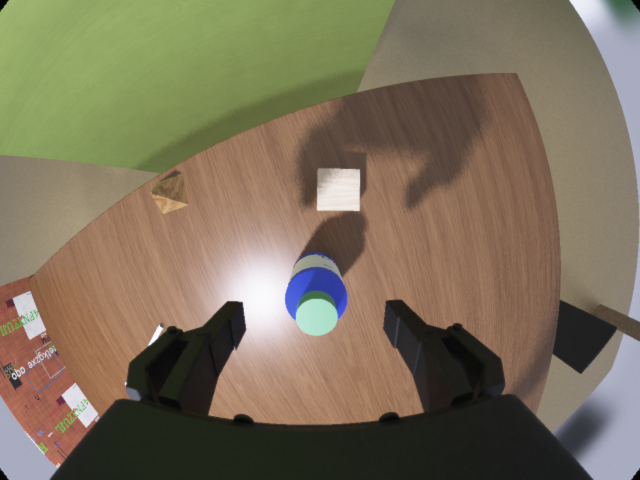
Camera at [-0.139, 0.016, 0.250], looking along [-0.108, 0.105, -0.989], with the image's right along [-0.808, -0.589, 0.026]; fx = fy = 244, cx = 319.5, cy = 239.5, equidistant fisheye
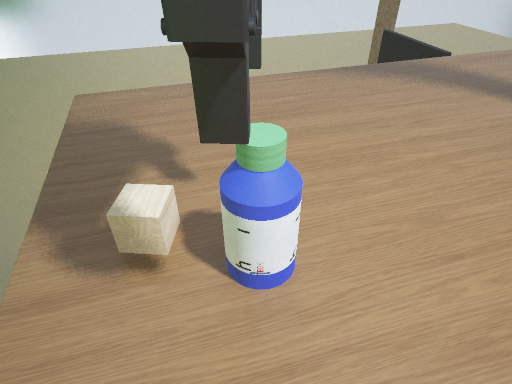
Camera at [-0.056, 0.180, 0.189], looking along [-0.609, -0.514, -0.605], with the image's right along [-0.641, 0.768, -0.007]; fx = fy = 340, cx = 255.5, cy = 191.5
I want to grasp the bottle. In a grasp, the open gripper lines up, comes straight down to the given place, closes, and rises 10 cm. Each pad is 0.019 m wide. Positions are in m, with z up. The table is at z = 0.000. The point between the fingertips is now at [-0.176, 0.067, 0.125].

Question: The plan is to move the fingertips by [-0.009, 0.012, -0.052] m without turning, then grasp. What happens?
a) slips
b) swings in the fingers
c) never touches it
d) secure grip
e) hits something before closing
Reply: d
